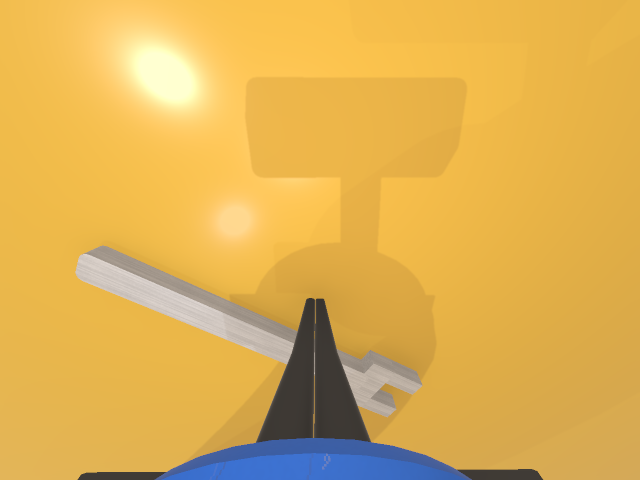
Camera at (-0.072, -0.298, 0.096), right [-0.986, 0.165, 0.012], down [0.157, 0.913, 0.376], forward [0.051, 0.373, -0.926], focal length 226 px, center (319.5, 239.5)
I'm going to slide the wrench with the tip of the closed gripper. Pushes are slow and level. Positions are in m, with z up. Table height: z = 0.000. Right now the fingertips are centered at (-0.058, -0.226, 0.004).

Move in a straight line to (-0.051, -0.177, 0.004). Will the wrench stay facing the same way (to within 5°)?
No
